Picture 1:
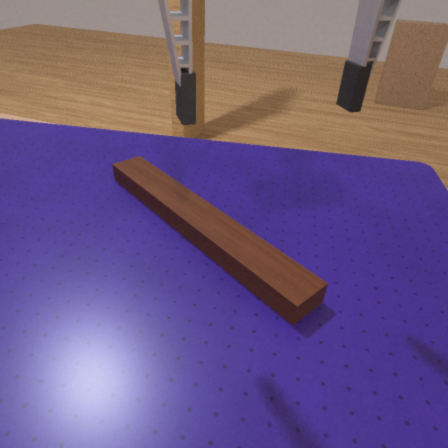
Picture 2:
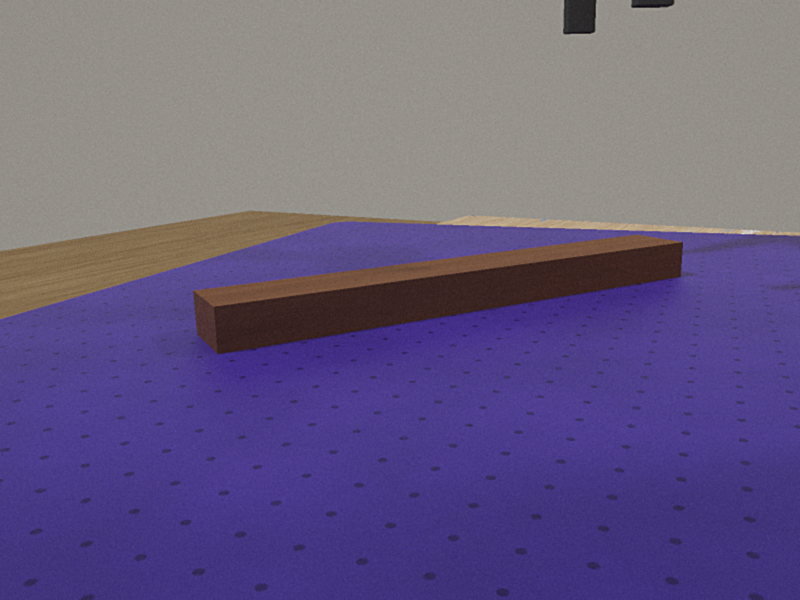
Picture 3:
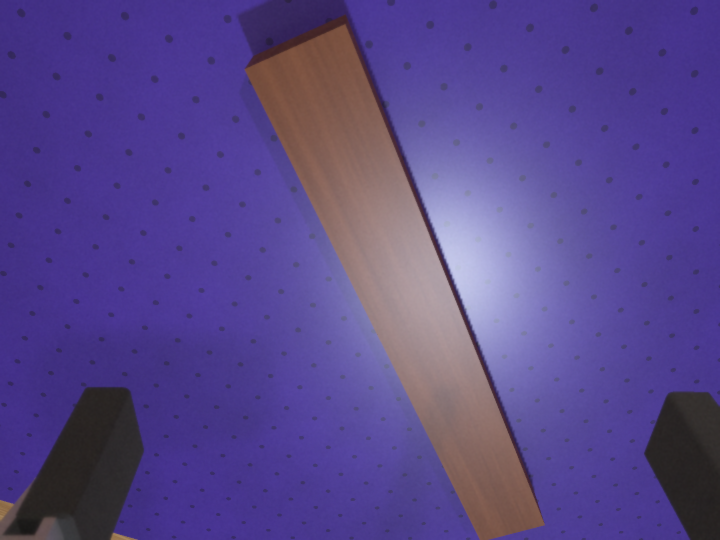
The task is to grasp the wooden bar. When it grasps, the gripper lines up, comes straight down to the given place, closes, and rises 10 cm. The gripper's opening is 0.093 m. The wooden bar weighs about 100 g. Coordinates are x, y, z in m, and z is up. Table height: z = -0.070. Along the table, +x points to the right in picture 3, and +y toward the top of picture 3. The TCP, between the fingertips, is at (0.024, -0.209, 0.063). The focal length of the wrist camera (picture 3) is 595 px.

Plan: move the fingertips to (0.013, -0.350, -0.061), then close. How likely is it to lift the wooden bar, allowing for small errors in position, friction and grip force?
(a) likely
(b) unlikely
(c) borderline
b
